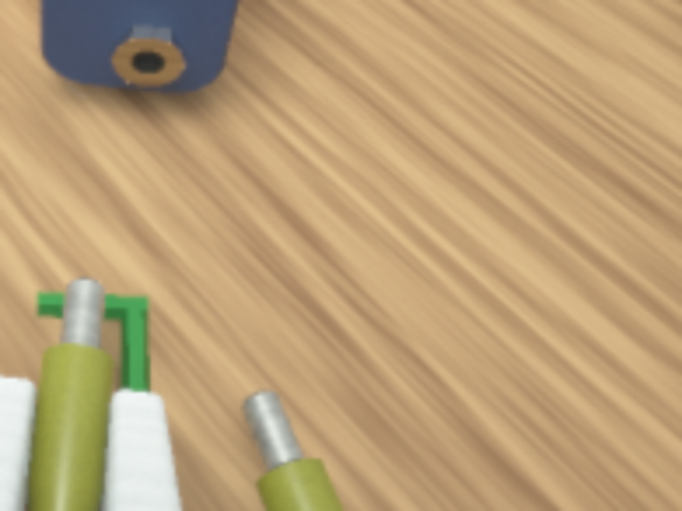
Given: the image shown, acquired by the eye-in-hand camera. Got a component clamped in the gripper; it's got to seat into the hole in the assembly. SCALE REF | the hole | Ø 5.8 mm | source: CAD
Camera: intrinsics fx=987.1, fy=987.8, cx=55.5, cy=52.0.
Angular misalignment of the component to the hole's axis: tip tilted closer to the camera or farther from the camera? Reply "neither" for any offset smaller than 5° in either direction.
neither
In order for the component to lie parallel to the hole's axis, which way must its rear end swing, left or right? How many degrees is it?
Right, 0.1°
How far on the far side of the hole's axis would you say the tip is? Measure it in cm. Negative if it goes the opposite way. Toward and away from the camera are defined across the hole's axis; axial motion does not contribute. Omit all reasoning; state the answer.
0.04
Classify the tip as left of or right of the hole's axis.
Left
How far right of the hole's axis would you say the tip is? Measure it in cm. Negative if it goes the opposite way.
-0.63
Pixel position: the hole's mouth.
(147, 62)
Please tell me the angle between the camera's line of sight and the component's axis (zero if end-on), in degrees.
62.2°
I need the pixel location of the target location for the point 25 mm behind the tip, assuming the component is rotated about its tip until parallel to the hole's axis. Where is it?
(67, 466)
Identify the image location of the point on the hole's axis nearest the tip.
(131, 287)
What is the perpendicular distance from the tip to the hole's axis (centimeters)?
0.63 cm
